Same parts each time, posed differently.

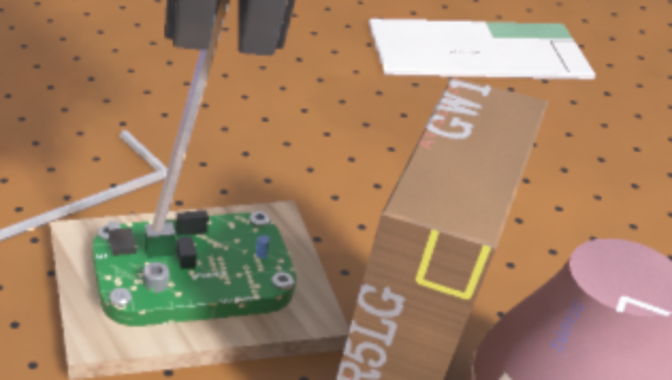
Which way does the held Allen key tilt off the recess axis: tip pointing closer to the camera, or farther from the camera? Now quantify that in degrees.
2 deg closer
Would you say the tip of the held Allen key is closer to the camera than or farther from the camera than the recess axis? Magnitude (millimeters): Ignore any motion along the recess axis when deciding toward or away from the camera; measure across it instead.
0.3 mm closer
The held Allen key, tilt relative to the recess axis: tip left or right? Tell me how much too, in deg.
12 deg left
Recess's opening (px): [155, 270]
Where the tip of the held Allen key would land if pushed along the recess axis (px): [156, 270]

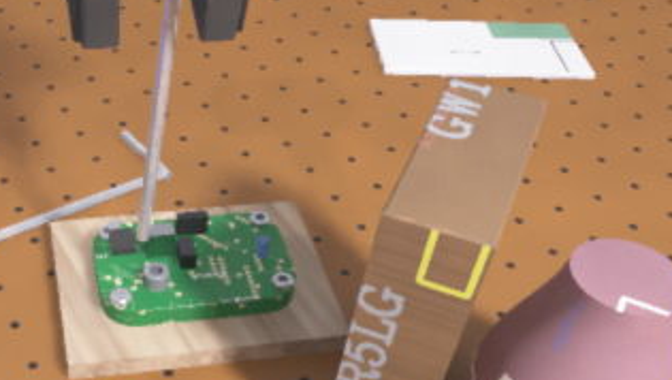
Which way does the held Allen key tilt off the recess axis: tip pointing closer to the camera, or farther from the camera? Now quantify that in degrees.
9 deg closer
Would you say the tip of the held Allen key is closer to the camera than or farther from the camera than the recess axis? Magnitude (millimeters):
4.6 mm closer
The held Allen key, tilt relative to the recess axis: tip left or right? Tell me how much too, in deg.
6 deg left
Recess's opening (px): [155, 270]
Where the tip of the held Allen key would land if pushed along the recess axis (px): [141, 280]

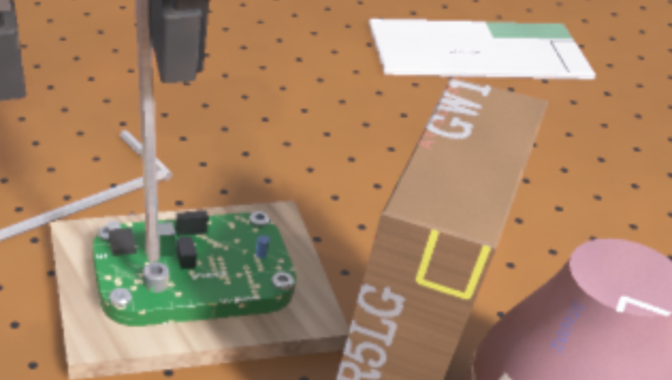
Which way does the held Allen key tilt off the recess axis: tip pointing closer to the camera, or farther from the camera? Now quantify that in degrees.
3 deg closer
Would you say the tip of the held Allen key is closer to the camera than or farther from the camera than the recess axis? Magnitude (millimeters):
1.4 mm closer
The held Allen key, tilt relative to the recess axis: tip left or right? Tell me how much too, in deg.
3 deg right
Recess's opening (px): [155, 270]
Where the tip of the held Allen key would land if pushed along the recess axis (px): [152, 273]

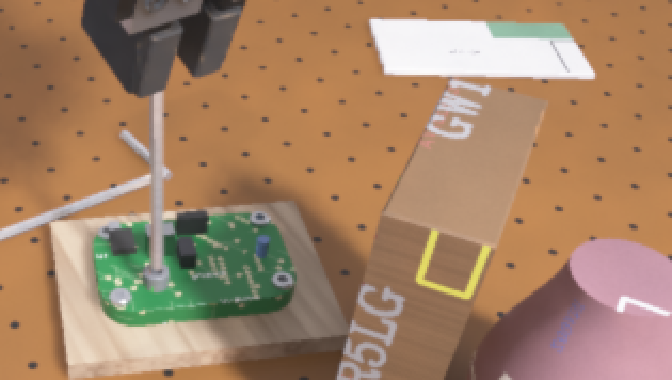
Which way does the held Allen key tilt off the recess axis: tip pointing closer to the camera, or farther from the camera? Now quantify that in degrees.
9 deg closer
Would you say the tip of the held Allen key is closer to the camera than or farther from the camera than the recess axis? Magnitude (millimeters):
3.3 mm closer
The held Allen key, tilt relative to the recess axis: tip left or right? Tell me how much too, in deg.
1 deg right
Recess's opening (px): [155, 270]
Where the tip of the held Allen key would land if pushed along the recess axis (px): [156, 277]

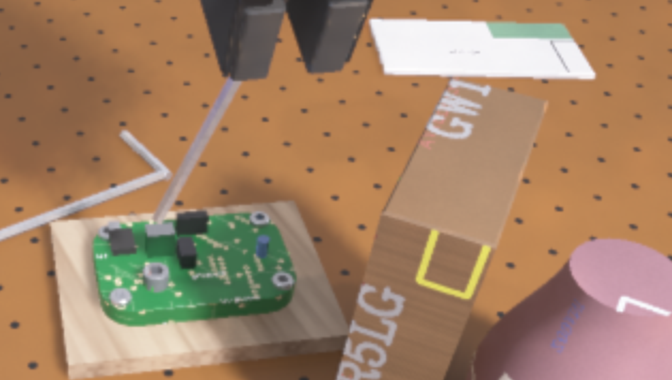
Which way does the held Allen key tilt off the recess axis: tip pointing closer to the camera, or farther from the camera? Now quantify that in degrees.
8 deg farther
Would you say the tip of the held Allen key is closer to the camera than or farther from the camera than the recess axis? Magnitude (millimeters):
0.0 mm
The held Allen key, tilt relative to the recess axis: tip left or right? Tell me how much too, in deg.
20 deg left
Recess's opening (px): [155, 270]
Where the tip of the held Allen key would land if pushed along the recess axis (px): [156, 270]

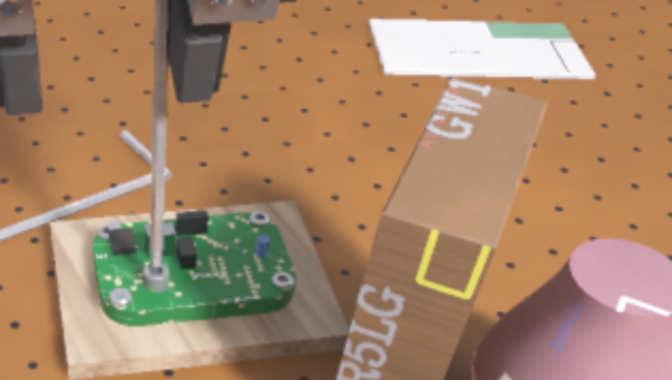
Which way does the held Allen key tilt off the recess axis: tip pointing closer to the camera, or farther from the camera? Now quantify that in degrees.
0 deg
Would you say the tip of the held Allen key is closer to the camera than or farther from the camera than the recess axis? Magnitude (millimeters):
0.0 mm
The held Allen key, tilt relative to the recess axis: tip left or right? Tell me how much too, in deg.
0 deg
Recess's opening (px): [155, 270]
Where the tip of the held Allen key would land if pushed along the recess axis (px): [155, 270]

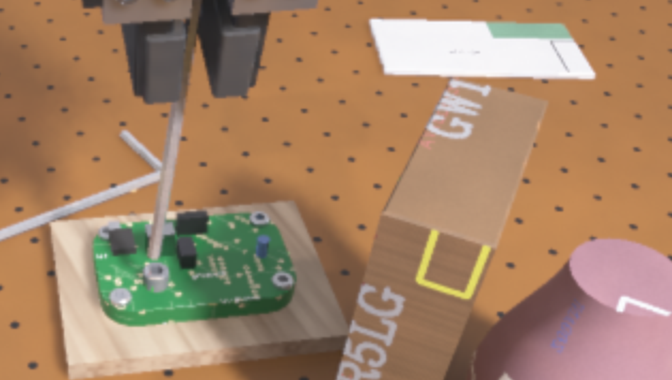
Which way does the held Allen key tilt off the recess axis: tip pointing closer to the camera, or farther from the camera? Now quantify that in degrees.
3 deg farther
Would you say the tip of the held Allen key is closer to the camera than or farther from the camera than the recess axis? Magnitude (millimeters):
1.6 mm closer
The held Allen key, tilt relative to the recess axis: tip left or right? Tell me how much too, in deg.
6 deg left
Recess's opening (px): [155, 270]
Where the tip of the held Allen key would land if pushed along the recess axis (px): [153, 273]

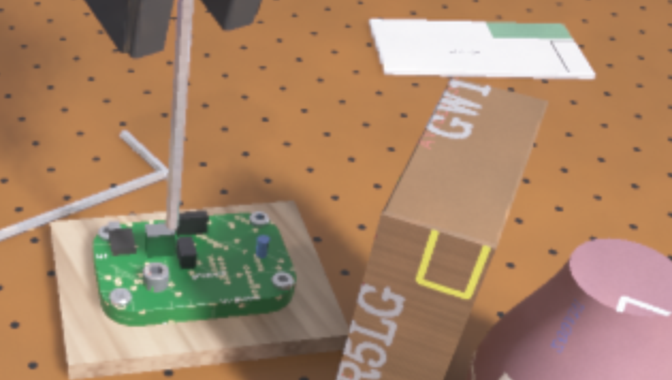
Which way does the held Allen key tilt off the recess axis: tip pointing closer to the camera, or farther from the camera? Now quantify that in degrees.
2 deg closer
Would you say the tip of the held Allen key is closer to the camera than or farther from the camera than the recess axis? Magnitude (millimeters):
2.4 mm closer
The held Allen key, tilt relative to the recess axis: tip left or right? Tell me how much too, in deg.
1 deg left
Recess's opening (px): [155, 270]
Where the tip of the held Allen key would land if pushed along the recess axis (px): [169, 276]
